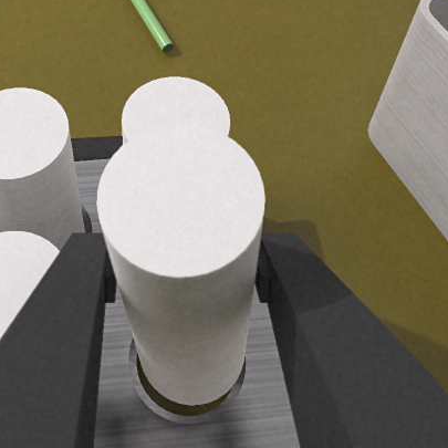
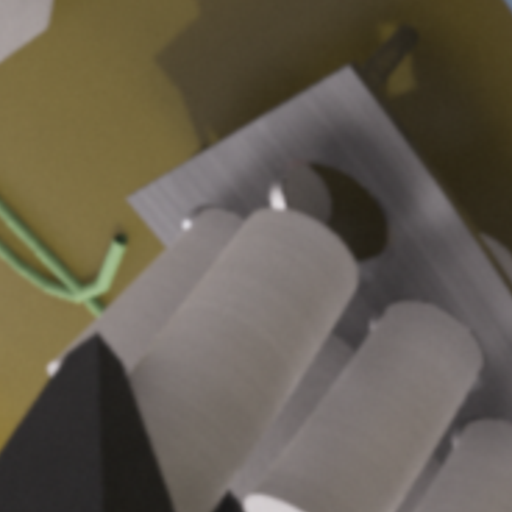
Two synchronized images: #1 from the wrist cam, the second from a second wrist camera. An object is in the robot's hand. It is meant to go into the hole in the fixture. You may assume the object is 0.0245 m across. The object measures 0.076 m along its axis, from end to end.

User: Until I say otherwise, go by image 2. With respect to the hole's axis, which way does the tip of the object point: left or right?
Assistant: Left
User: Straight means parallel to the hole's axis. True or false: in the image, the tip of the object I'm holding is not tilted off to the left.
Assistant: False
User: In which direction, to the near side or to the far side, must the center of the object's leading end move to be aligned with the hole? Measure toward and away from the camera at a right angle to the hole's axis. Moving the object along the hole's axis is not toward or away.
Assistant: Far side
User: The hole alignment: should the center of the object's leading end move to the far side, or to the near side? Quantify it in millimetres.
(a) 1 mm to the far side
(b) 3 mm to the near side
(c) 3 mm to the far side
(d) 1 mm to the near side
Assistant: a
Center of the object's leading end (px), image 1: [191, 347]
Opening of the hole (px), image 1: [187, 359]
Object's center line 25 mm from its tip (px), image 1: [188, 311]
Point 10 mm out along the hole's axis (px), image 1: [188, 345]
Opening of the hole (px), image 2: [330, 217]
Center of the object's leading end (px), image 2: [299, 257]
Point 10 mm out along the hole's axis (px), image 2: [305, 249]
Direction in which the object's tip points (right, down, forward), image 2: [0.58, -0.65, 0.49]
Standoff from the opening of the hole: 13 mm
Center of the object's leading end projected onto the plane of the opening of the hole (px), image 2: [334, 215]
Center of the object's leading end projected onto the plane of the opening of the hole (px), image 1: [189, 365]
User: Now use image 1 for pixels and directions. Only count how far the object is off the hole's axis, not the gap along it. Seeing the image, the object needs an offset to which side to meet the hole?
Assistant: The left
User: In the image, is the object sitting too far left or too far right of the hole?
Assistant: Right
